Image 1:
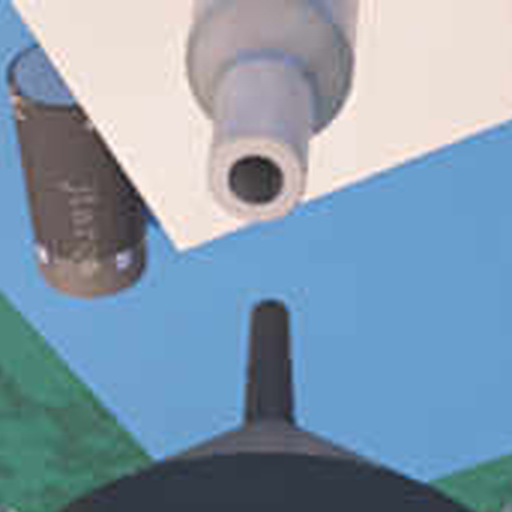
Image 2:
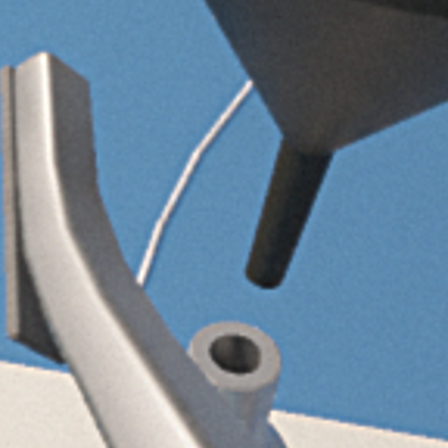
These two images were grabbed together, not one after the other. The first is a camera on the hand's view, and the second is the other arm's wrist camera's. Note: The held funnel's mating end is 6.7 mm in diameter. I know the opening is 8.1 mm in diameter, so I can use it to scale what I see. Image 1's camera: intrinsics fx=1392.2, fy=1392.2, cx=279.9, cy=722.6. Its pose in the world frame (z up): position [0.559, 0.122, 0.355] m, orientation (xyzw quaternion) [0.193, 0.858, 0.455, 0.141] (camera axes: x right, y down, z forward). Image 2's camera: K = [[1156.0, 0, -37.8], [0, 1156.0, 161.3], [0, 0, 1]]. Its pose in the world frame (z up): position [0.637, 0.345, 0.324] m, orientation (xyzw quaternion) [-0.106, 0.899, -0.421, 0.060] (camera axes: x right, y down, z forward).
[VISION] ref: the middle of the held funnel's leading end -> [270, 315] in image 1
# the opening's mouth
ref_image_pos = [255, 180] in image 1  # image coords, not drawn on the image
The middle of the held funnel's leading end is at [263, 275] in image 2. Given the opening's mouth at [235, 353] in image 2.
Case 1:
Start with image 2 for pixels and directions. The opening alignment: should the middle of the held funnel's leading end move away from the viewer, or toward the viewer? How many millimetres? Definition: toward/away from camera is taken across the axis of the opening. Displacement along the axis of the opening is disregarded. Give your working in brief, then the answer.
Image 2: tip at [263, 275], opening at [235, 353]
Image 1: tip at [270, 315], opening at [255, 180]
Let g be the gap along the axis, d the offset away from image 2's camera, and s the offset to the right in image 2
s ≈ 1.7 mm
In image 2 it looks 11.3 mm out along the axis: 0.67 g + 0.74 d = 11.3
In image 1 it looks 16.2 mm out along the axis: 0.58 g - 0.71 d - 0.4 s = 16.2
Solving: g = 22.7 mm, d = -5.3 mm
=> away, 5.3 mm
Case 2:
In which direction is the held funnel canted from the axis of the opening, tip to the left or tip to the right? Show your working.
Tip at [263, 275]
30 mm back along its center line: [323, 99]
If it were straight, that would be at [300, 100]
The difference has a component of 22.5 px to the right
At about 8.6 px/mm, that's 22.5 / 8.6 = 2.6 mm
Its rear end leans asin(2.6 / 30) = 5° that way, so its tip points to the left
=> left
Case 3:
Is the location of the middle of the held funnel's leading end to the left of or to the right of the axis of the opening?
right
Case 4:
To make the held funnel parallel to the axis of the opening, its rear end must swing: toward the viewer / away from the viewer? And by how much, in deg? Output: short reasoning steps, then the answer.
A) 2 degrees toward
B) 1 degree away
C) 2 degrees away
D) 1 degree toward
Tip at [263, 275]
30 mm back along its center line: [323, 99]
If it were straight, that would be at [300, 100]
The difference has a component of 5.5 px away from the viewer
At about 4.79 px/mm, that's 5.5 / 4.79 = 1.1 mm
Its rear end leans asin(1.1 / 30) = 2° that way, so its tip points toward the viewer
=> A
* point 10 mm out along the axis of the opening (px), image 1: [250, 226]
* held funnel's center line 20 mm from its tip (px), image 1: [269, 416]
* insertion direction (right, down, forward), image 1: [0.07, -0.83, 0.55]
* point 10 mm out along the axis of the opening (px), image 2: [244, 309]
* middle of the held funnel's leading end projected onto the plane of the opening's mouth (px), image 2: [241, 381]
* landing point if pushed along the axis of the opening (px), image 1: [281, 207]
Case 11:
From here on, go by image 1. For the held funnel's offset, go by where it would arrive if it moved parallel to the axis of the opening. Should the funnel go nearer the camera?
Yes
